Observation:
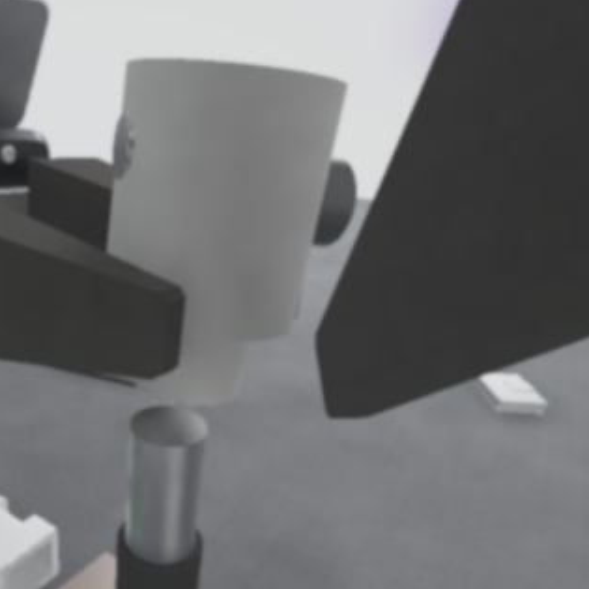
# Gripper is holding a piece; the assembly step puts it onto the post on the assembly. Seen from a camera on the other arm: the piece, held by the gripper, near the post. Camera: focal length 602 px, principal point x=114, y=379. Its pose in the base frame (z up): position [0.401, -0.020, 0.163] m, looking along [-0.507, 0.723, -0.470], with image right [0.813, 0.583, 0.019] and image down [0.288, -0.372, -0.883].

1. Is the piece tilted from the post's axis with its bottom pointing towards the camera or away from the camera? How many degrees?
towards, 6.0 deg

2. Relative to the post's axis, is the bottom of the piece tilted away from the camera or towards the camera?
towards

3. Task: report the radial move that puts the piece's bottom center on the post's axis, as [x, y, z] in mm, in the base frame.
[-0.7, -4.9, 0.0]

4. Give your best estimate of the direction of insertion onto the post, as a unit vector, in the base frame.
[0.00, 0.00, -1.00]

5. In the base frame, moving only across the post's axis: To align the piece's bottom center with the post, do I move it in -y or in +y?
-y

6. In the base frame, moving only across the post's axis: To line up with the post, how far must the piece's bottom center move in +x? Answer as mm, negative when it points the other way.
-1

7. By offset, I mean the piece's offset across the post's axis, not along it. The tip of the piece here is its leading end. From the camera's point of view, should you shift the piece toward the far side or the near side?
The near side

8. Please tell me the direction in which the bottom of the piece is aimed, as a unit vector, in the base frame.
[-0.01, -0.13, -0.99]
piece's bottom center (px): x=184, y=383
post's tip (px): x=168, y=425
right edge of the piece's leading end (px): x=237, y=391
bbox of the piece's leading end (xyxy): [131, 363, 237, 406]
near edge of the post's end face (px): x=166, y=447
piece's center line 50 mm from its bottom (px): x=221, y=155
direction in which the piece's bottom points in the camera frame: [-0.10, 0.92, 0.38]
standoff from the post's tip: 9 mm
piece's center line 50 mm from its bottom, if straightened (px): x=203, y=156
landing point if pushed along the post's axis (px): x=181, y=417
